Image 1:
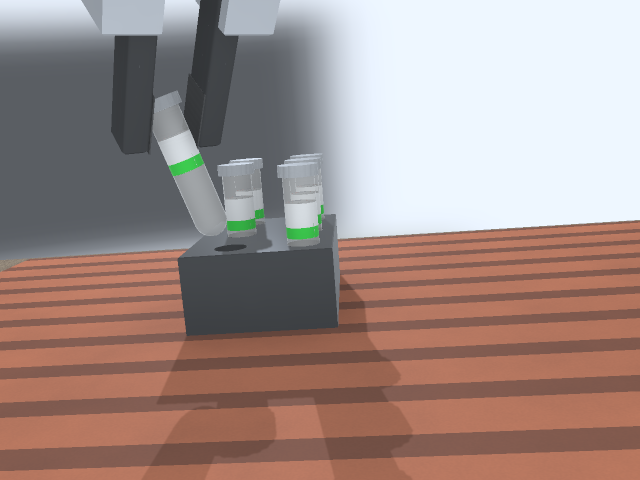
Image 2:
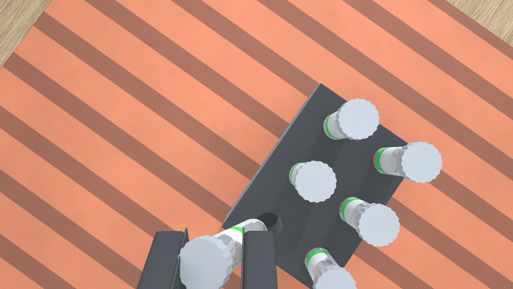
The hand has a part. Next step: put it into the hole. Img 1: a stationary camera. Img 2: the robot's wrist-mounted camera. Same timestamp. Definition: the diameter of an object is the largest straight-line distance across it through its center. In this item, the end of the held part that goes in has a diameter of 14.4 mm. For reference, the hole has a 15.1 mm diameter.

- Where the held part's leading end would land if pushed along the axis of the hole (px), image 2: [257, 227]
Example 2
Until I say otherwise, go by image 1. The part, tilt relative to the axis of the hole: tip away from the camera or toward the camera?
Away
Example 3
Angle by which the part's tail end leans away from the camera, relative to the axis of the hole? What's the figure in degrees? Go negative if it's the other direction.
-4
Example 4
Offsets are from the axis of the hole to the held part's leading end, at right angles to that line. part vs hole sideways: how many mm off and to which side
5 mm, left
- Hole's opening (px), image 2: [268, 226]
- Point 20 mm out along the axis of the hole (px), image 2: [270, 236]
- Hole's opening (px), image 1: [230, 247]
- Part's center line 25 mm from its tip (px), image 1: [194, 182]
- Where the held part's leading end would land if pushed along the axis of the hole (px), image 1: [218, 250]
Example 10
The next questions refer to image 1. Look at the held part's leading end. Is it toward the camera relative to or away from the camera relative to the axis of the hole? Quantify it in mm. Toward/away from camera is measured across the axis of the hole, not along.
3 mm toward
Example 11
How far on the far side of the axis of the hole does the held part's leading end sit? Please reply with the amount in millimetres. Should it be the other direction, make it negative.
-3
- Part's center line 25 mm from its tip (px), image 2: [241, 241]
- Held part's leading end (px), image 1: [217, 234]
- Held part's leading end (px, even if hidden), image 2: [257, 231]
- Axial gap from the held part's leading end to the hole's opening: 7 mm
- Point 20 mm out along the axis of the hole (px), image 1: [226, 204]
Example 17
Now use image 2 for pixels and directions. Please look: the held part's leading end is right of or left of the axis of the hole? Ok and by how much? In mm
6 mm left
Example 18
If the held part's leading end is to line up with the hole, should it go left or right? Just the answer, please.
Right
